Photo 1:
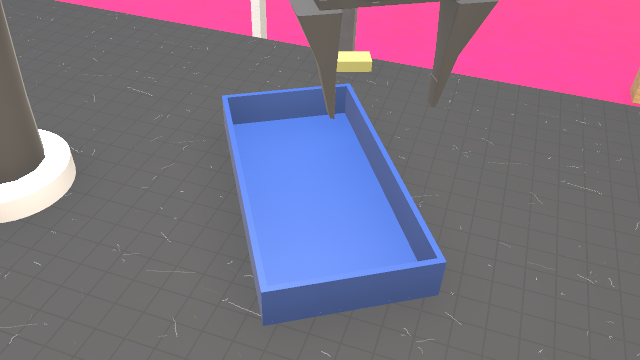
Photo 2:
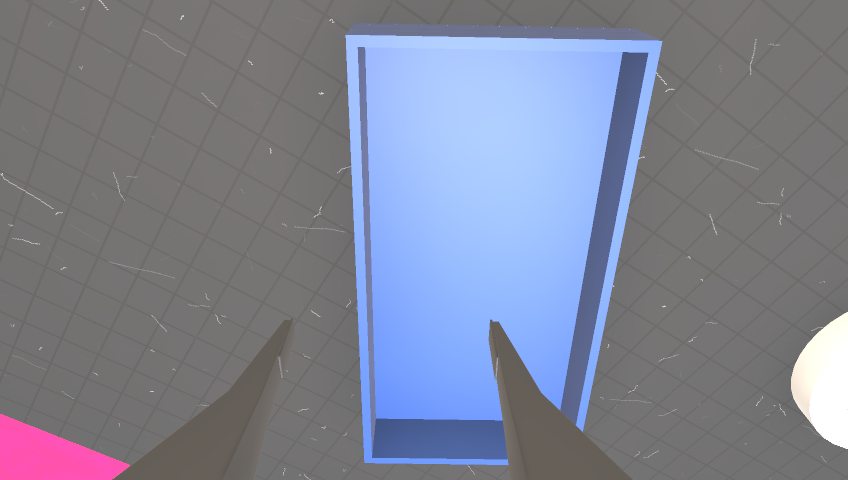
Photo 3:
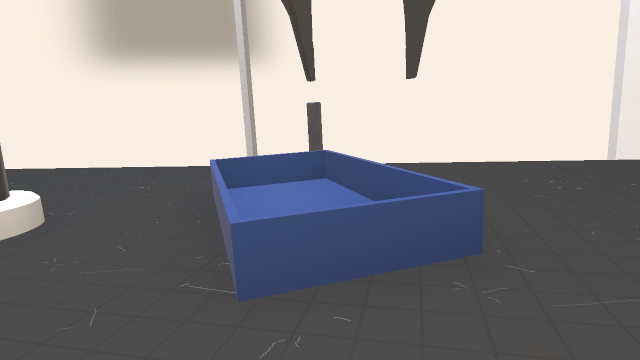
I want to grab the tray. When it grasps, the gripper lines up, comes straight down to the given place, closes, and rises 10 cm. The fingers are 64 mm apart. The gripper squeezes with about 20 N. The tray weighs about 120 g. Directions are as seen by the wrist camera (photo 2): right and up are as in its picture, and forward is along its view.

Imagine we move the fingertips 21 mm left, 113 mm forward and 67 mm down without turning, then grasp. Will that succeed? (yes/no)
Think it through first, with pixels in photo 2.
Open fingertips: [302, 422] and [424, 423]
Their height above the table: 17 mm
Way in: clear.
The fingers overlap it by 13 mm from their tips.
Width at the pads: 3 mm
Once gripped, the pads press on it head-on.
Weight: about 120 g
Center of mass: [479, 268], 105 mm horizontally from the middle of where it's gripped
The pads can hold that.
Answer: yes
